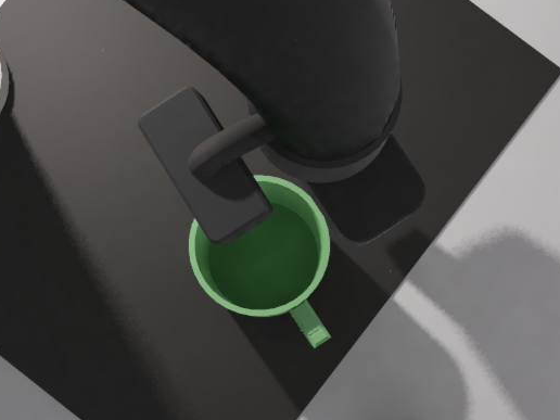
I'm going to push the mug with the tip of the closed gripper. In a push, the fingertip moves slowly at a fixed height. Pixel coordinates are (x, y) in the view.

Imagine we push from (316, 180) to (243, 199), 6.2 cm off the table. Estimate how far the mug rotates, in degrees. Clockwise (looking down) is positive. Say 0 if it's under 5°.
-36

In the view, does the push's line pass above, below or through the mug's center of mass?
Above it

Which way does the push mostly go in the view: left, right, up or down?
left
